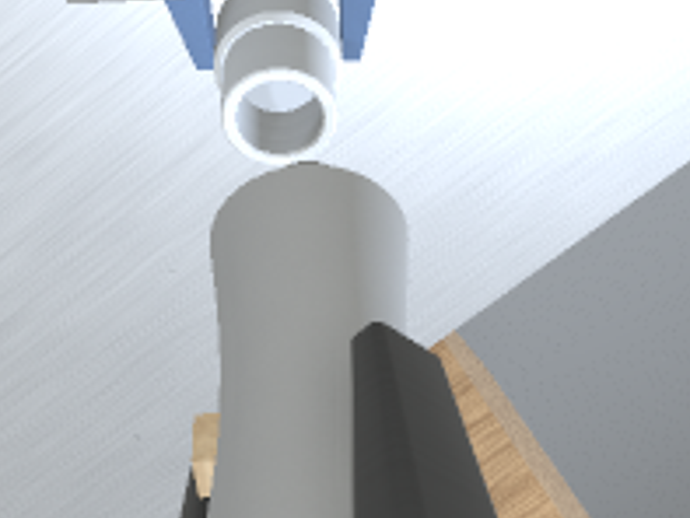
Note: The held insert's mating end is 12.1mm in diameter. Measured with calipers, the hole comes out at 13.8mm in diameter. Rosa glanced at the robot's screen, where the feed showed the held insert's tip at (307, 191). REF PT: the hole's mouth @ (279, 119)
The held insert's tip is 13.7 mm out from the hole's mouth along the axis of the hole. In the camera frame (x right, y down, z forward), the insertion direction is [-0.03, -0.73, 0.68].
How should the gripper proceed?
Shift the held insert 4.0 mm left and 3.2 mm closer to the camera. Then slide it straight in.
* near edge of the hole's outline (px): (277, 82)
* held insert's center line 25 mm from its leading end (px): (311, 308)
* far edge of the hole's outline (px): (280, 155)
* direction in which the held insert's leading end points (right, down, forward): [-0.03, -0.73, 0.68]
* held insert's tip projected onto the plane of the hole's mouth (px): (305, 136)
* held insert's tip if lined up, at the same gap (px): (279, 174)
